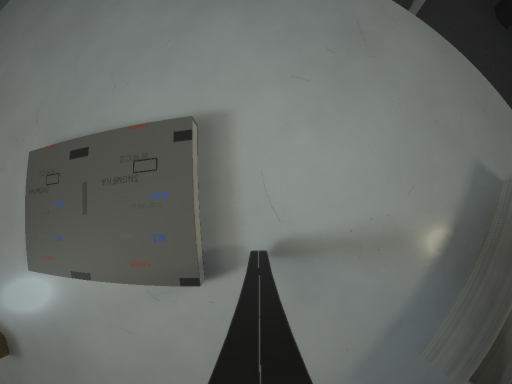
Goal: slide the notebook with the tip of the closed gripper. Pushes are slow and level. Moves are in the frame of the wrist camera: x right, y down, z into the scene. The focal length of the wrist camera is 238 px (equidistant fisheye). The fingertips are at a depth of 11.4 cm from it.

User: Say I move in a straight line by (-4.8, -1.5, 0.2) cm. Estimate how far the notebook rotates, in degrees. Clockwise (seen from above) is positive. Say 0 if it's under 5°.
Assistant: 0
